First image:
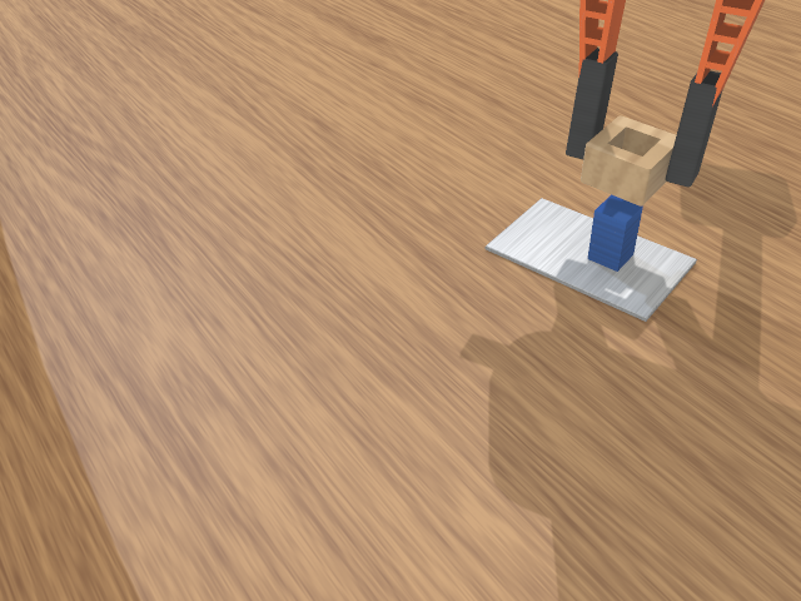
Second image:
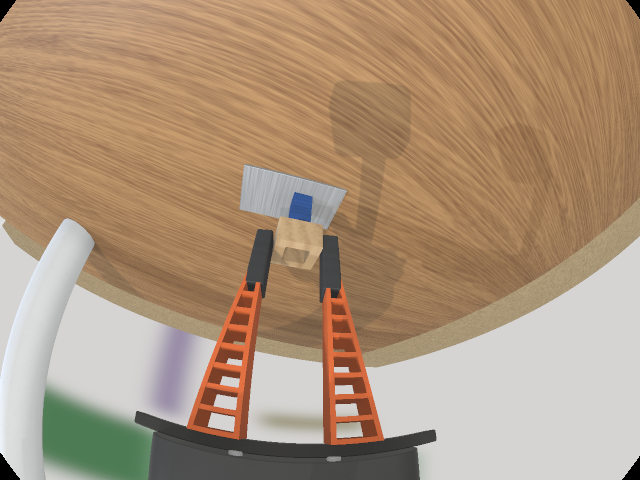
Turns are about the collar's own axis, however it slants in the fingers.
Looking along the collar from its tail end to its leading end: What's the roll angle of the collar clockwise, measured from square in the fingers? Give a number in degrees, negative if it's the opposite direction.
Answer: 10
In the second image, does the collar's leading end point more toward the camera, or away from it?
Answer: away
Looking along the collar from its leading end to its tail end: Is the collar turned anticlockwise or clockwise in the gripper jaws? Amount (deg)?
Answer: 10° anticlockwise
